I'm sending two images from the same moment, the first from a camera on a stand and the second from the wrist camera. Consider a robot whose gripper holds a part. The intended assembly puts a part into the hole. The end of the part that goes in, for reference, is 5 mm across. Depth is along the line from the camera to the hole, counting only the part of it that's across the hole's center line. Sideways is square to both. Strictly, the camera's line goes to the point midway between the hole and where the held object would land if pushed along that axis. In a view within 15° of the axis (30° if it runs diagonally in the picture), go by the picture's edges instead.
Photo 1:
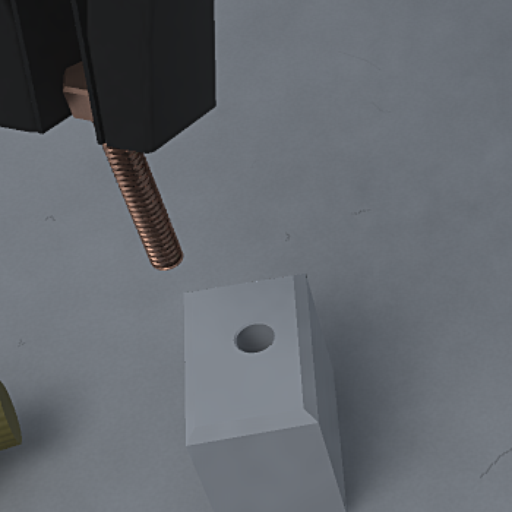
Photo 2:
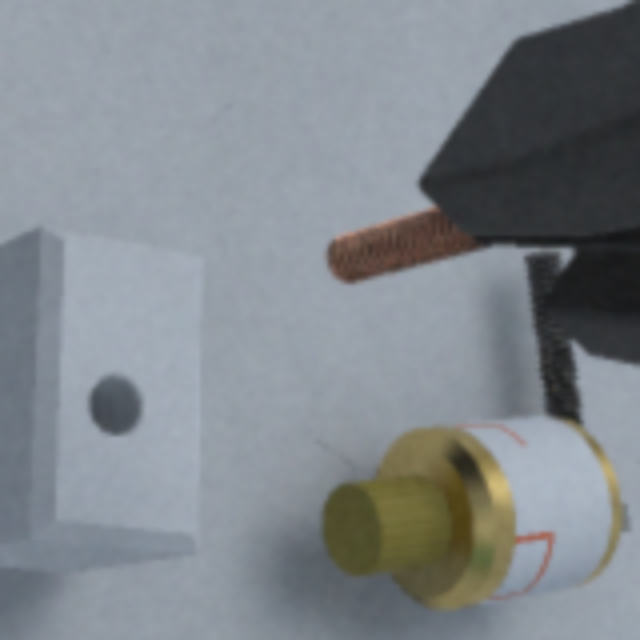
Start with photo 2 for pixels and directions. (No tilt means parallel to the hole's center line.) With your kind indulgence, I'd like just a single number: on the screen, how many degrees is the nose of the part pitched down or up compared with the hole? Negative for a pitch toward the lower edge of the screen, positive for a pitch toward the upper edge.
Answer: +2°

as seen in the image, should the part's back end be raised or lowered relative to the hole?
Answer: it should be raised.

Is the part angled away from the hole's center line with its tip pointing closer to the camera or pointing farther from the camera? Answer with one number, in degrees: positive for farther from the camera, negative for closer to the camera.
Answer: -1

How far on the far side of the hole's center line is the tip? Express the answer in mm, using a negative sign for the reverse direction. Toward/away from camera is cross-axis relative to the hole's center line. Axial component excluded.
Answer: 10

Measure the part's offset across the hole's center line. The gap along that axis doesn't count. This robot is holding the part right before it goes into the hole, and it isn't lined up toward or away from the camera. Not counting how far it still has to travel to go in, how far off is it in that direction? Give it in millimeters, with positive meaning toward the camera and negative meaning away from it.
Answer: -10 mm

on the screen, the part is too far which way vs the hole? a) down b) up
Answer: b

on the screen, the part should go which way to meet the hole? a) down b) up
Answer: a
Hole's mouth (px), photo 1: (255, 336)
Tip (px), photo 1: (167, 259)
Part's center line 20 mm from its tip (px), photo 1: (126, 158)
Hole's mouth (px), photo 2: (116, 405)
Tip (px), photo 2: (344, 260)
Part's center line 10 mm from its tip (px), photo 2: (413, 240)
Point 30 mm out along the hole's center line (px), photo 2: (281, 358)
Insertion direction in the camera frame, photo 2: [-0.54, 0.23, 0.81]
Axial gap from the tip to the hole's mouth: 31 mm
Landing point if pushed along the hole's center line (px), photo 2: (168, 320)
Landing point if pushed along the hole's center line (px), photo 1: (217, 390)
